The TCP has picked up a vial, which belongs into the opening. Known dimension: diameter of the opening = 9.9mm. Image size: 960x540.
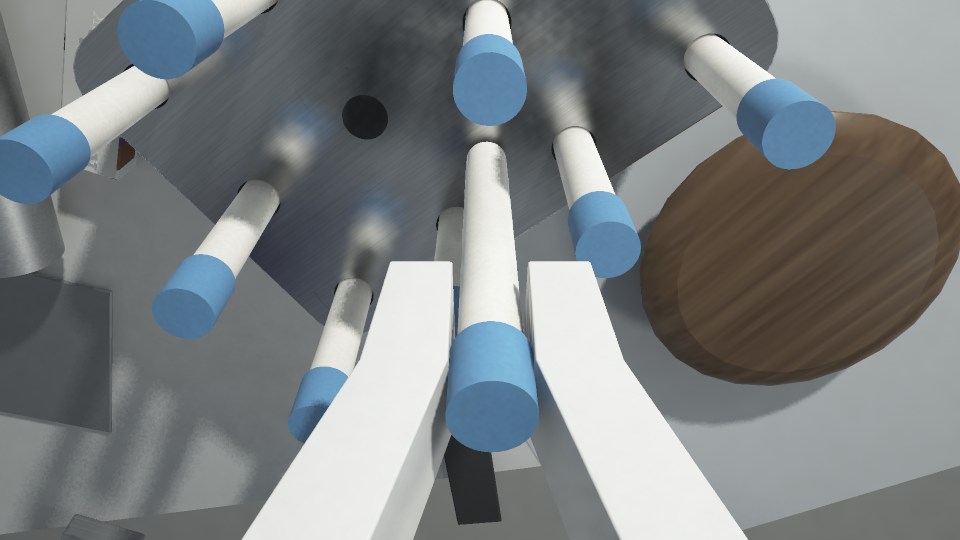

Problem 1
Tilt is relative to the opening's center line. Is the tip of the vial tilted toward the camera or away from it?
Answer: away
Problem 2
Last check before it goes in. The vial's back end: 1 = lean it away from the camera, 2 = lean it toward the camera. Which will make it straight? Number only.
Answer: 1
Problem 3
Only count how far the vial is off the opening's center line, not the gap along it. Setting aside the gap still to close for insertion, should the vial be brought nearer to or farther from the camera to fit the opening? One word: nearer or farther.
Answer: nearer
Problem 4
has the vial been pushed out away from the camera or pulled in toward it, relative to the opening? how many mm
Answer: pushed out away from the camera, 2.8 mm
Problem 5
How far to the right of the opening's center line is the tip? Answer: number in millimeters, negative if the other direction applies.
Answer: 27.4
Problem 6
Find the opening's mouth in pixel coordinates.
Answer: (365, 117)
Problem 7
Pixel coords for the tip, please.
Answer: (486, 159)
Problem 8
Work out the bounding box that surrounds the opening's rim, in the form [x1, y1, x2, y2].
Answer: [342, 94, 388, 139]
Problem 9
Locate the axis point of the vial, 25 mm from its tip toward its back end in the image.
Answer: (487, 206)
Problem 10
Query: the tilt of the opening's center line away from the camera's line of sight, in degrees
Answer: 21
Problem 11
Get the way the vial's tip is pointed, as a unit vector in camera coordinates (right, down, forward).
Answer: [0.00, -0.49, 0.87]
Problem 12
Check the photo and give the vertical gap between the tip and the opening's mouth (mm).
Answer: 1.9
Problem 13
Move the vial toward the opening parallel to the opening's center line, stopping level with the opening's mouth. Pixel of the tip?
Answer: (486, 156)
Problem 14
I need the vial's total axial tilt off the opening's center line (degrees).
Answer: 2
